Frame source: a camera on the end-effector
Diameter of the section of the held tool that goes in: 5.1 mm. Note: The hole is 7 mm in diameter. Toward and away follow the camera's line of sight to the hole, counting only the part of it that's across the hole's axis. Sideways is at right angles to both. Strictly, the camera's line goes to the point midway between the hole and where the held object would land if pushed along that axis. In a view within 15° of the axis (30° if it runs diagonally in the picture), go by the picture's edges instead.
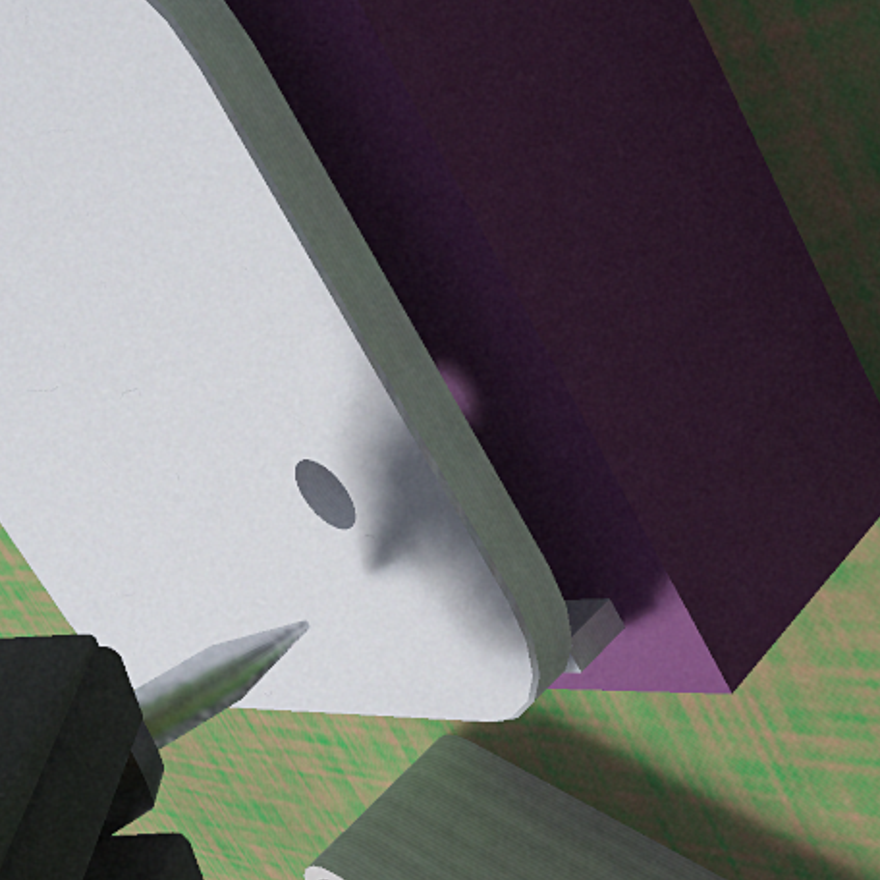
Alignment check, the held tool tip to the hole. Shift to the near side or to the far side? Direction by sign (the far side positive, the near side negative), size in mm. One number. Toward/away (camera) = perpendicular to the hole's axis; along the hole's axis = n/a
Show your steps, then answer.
Tip at (307, 623), hole at (325, 494)
Gap along the axis ≈ 4.8 mm
Pushed straight in, it lands at (348, 589)
Its miss has a component of 41.5 px to the far side
Scale that way ≈ 5.47 px/mm
Offset = 41.5 / 5.47 = 7.6 mm
=> -7.6
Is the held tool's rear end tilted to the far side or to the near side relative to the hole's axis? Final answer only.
far side
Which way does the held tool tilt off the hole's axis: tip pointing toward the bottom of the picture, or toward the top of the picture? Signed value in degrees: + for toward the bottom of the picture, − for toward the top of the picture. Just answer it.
9
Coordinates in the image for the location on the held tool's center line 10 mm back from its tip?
(198, 688)
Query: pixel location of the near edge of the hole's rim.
(340, 481)
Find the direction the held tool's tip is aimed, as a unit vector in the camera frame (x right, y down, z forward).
[0.73, -0.42, 0.55]
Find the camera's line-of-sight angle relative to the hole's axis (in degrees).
63
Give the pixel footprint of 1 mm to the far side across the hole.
5.7
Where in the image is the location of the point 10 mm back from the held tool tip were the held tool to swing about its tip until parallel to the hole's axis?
(214, 701)
